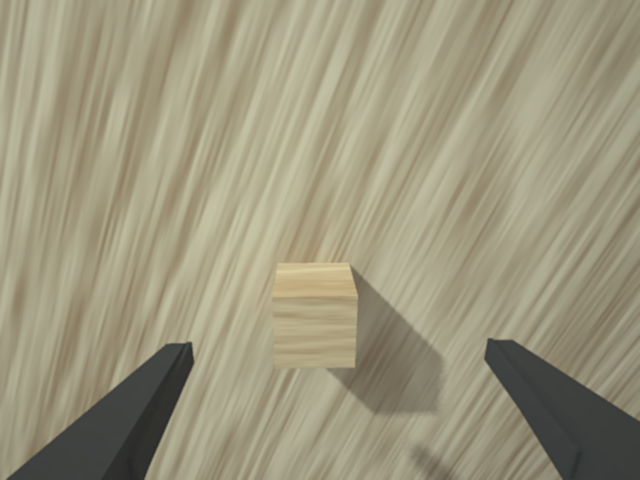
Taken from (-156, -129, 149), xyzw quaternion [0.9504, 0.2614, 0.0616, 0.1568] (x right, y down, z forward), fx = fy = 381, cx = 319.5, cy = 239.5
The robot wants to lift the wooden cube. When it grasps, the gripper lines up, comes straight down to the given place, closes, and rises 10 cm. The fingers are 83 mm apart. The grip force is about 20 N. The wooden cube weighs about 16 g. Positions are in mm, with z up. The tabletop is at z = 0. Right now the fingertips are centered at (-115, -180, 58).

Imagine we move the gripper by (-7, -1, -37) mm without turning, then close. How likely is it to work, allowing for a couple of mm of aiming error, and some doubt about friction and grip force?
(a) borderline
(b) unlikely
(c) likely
c

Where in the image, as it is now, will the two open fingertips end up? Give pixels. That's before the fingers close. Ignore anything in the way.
(203, 285) and (426, 284)
